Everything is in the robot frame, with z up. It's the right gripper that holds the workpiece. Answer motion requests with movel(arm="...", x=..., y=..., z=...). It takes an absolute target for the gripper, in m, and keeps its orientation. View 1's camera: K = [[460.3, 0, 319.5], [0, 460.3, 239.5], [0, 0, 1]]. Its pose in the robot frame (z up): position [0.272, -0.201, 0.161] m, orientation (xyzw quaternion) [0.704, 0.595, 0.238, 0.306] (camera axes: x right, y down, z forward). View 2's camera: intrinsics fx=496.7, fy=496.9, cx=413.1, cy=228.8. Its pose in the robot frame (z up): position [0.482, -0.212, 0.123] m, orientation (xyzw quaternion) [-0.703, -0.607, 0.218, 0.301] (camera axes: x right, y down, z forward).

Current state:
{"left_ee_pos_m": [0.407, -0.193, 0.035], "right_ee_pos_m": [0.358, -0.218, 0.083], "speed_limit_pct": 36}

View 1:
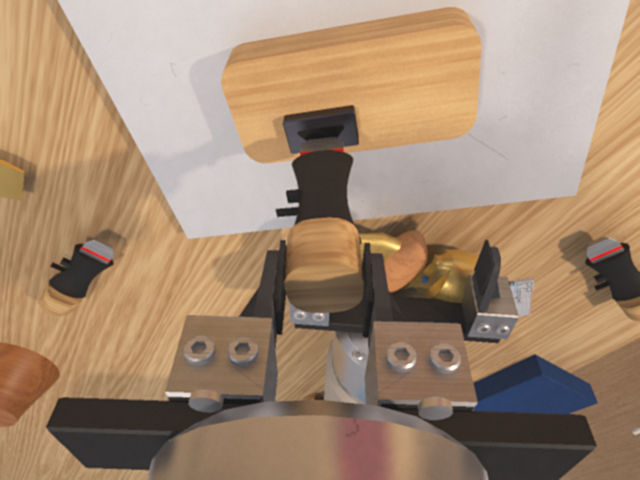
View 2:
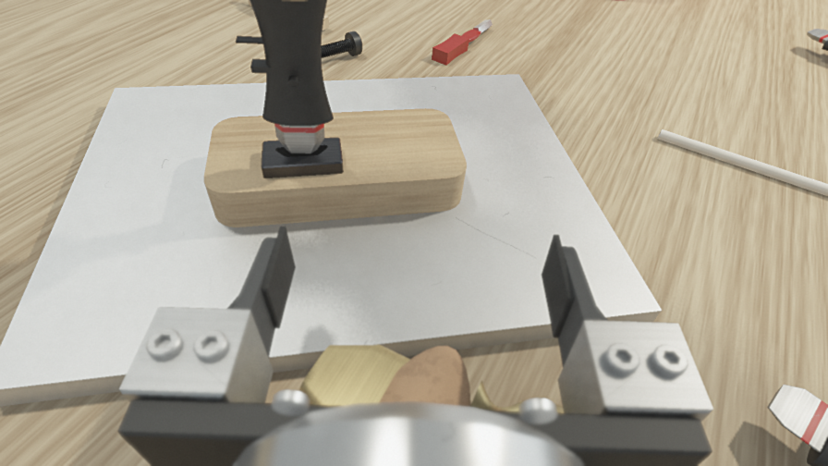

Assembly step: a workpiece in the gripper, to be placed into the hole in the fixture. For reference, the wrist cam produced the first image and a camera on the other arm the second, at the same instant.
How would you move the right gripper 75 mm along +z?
movel(arm="right", x=0.358, y=-0.218, z=0.158)
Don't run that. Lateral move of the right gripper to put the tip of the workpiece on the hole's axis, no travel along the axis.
movel(arm="right", x=0.356, y=-0.218, z=0.083)
